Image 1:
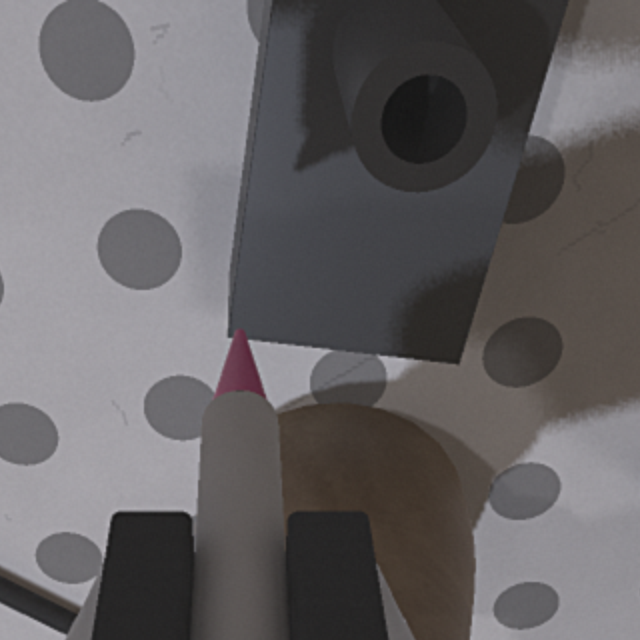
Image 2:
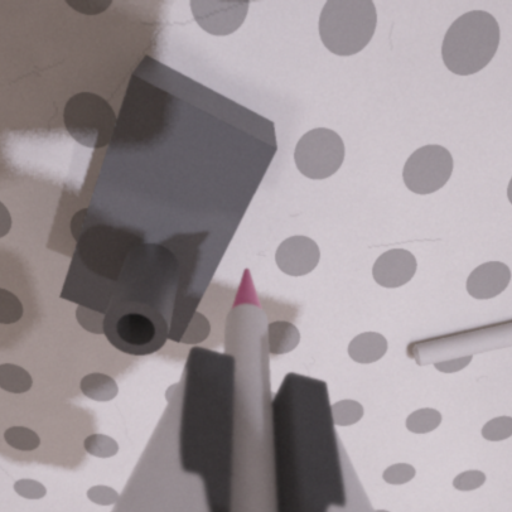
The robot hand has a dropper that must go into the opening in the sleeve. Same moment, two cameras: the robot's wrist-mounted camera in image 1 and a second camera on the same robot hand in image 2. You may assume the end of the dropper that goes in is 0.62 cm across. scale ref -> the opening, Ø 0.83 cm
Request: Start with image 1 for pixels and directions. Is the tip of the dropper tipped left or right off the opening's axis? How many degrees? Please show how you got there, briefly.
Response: Tip at (240, 333)
30 mm back along its center line: (240, 496)
If it were straight, that would be at (238, 496)
The difference has a component of 1.4 px right
At about 11.52 px/mm, that's 1.4 / 11.52 = 0.1 mm
Its back end leans asin(0.1 / 30) = 0° that way
Final answer: 0°

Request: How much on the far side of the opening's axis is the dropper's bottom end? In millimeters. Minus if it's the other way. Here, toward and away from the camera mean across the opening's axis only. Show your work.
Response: Image 1: tip at (240, 333), opening at (424, 120)
Image 2: tip at (246, 270), opening at (135, 329)
Let g be the gap along the axis, d the offset away from image 1's camera, and s the offset to the right in image 1
s ≈ -22.0 mm
In image 1 it looks 9.8 mm out along the axis: 0.32 g + 0.9 d + 0.31 s = 9.8
In image 2 it looks -16.9 mm out along the axis: 0.58 g - 0.79 d + 0.17 s = -16.9
Solving: g = 1.7 mm, d = 17.9 mm
Final answer: 17.9

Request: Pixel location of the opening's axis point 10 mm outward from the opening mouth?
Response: (439, 154)

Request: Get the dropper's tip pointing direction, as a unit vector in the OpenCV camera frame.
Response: [0.00, -0.63, 0.78]

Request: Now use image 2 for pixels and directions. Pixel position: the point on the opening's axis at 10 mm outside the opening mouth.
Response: (128, 357)

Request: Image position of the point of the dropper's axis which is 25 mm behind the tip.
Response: (246, 345)

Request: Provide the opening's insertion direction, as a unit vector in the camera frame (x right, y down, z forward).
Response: [0.00, -0.63, 0.78]

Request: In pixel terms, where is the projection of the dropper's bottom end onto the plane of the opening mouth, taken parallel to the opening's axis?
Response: (246, 266)

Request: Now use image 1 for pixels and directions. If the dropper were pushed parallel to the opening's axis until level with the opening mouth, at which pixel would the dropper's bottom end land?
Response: (240, 326)
